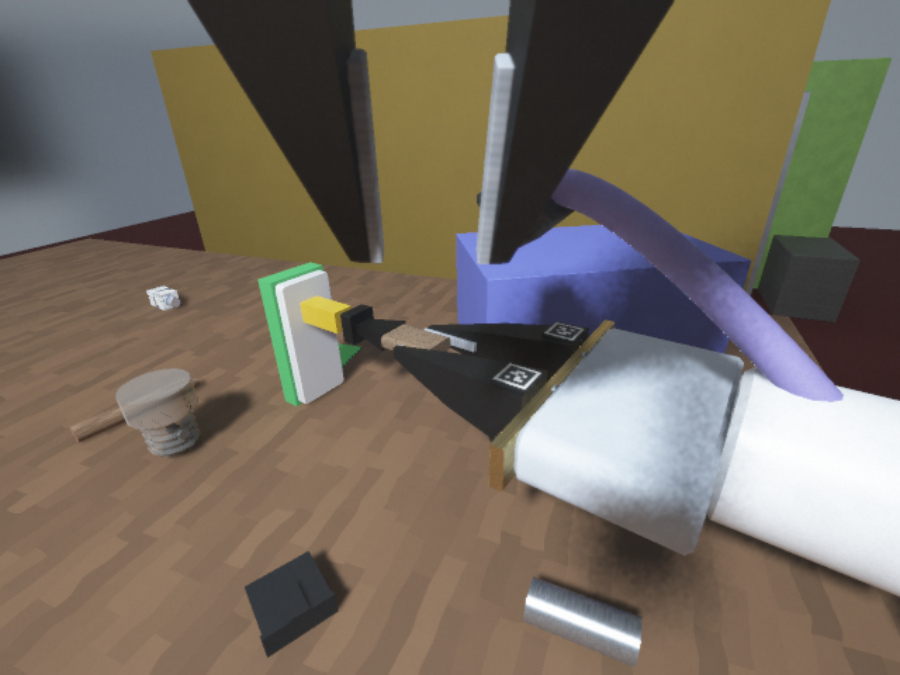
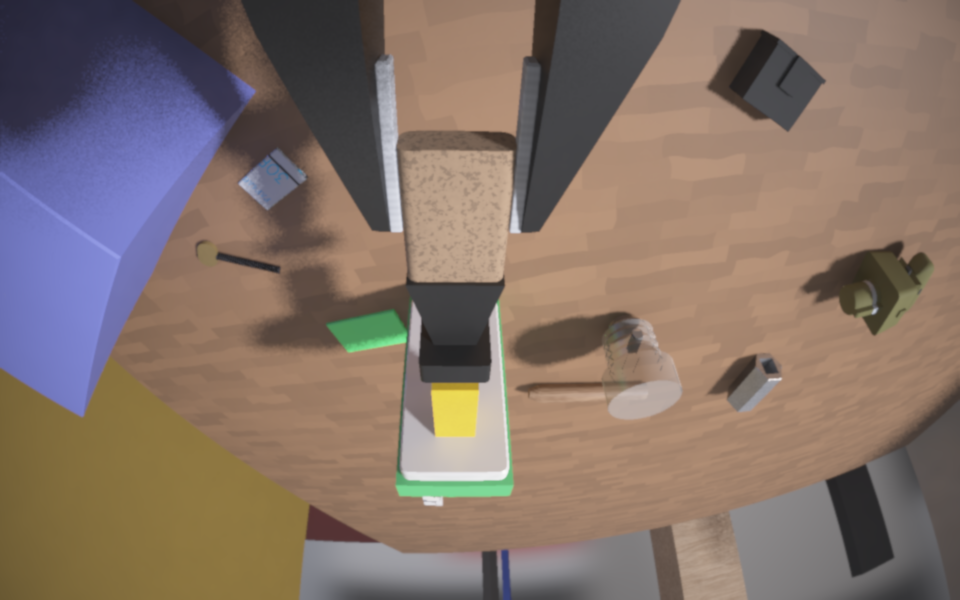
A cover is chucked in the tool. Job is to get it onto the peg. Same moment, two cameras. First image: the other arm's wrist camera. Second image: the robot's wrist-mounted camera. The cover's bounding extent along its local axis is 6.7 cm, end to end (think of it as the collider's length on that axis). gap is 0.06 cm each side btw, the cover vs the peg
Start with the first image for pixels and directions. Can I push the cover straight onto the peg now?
Yes. It's lined up and straight, so guide it straight on.
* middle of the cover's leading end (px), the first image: (353, 322)
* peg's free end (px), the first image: (344, 319)
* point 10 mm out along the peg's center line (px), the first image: (355, 323)
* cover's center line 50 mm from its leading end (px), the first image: (415, 342)
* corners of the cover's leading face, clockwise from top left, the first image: (339, 313), (362, 303), (365, 330), (343, 342)
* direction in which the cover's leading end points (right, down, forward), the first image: [-0.82, -0.24, 0.52]
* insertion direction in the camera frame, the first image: [-0.82, -0.24, 0.52]
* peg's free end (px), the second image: (455, 370)
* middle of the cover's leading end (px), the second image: (455, 355)
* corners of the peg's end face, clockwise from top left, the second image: (432, 351), (477, 351), (479, 390), (431, 390)
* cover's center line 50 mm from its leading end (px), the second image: (455, 212)
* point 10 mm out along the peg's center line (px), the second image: (455, 351)
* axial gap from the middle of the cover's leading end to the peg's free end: 8.3 mm
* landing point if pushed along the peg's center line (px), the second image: (455, 370)
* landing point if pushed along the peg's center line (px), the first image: (344, 319)
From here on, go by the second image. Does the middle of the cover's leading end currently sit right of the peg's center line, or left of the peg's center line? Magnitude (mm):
0.0 mm
